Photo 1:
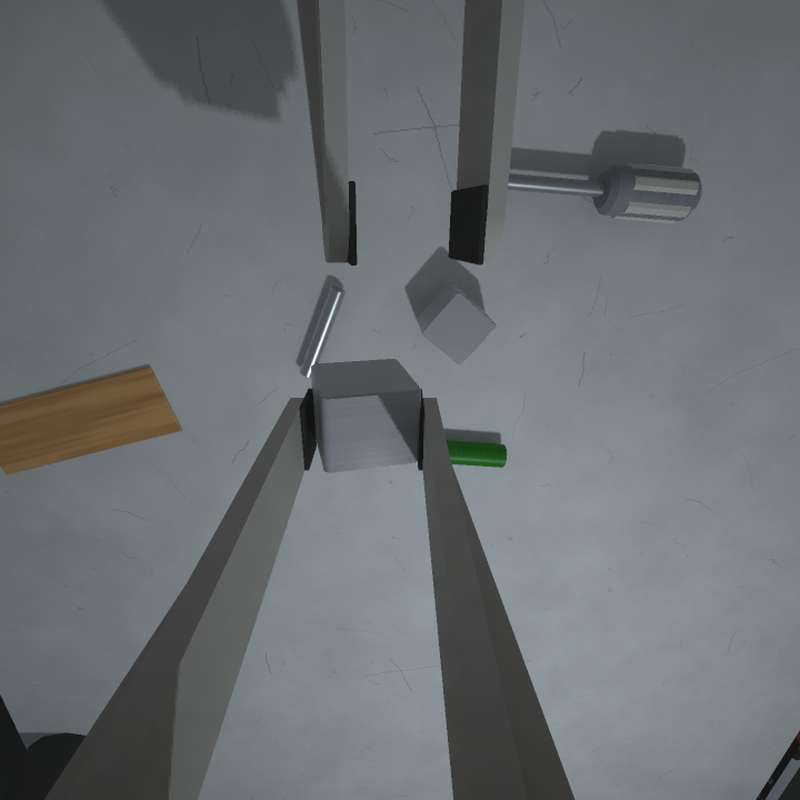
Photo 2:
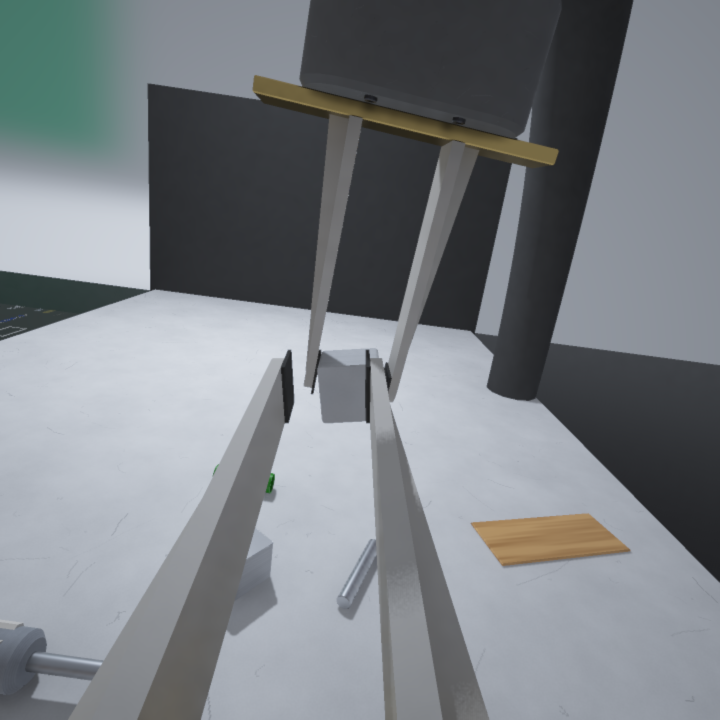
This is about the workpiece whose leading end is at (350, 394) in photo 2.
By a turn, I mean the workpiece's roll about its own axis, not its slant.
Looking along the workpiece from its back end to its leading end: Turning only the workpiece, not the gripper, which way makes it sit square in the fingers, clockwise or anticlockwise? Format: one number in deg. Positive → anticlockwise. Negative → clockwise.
+15

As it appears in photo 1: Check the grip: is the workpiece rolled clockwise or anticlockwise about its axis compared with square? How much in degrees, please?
anticlockwise, 15 deg
